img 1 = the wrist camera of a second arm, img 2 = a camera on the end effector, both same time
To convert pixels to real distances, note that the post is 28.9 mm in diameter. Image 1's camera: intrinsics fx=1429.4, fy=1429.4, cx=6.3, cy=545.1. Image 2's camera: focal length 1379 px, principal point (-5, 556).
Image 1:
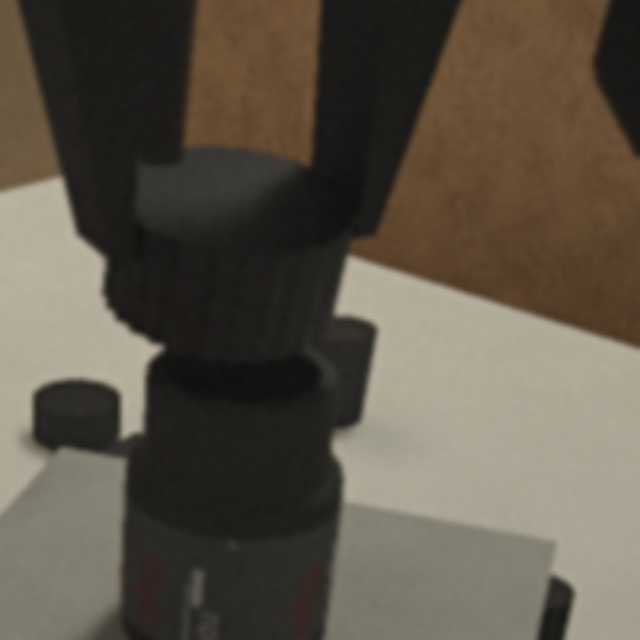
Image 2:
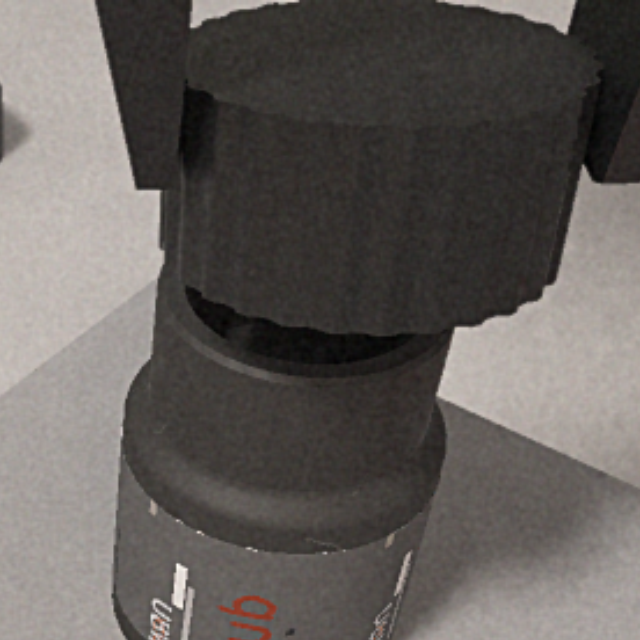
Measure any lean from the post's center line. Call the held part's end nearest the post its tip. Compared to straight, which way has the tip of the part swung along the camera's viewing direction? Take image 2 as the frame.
Toward the camera
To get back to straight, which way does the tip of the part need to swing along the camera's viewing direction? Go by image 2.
Away from the camera
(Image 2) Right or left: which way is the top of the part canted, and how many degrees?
Left, 4 degrees
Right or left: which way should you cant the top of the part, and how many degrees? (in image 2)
Right, 4 degrees
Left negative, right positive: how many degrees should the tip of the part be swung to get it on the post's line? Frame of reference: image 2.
-4°
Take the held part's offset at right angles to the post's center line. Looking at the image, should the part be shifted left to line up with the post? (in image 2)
Yes
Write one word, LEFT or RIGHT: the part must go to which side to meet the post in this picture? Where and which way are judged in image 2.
LEFT
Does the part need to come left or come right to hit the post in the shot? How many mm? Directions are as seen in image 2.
Left, 3.6 mm
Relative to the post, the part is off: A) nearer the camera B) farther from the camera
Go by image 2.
A
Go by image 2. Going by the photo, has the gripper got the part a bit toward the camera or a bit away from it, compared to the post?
A bit toward the camera, 5.4 mm.
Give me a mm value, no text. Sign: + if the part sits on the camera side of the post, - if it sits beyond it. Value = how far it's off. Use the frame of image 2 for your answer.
5.4
